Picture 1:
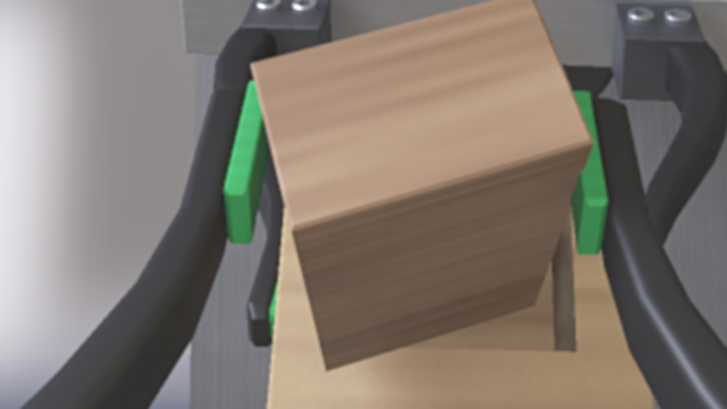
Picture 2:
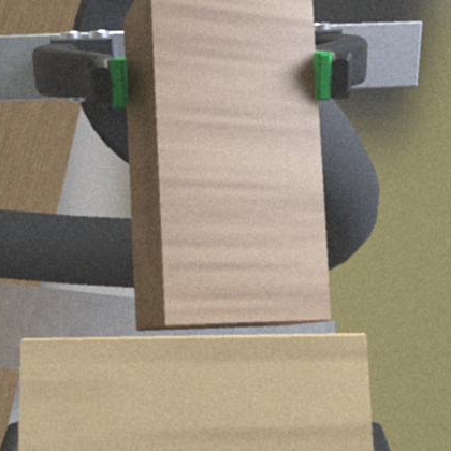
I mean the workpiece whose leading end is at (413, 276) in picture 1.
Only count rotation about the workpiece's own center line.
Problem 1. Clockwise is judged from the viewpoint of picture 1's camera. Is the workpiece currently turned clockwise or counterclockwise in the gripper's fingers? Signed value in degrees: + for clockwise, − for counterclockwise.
-19

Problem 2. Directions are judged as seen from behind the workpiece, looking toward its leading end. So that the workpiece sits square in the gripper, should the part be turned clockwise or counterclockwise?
Clockwise

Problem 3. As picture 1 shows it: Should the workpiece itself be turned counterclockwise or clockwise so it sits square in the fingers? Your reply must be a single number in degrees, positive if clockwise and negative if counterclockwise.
19

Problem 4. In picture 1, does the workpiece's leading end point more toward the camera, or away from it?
Away
